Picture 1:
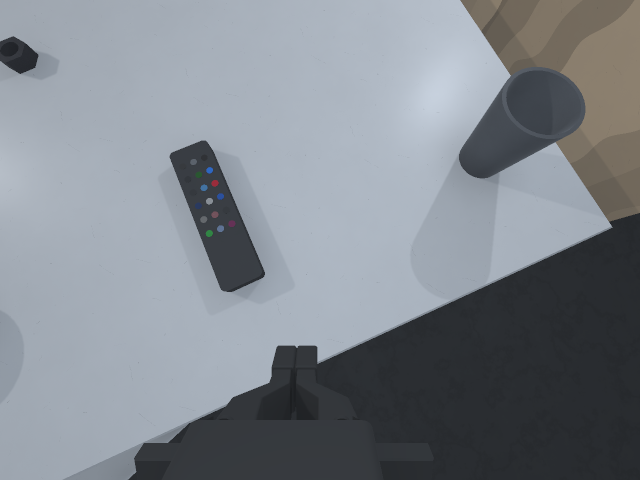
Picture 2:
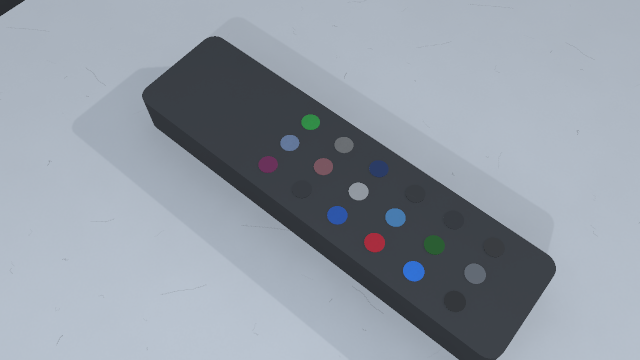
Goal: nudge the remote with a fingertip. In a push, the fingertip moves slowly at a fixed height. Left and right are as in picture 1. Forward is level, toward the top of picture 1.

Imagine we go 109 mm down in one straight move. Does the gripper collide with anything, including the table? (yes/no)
no
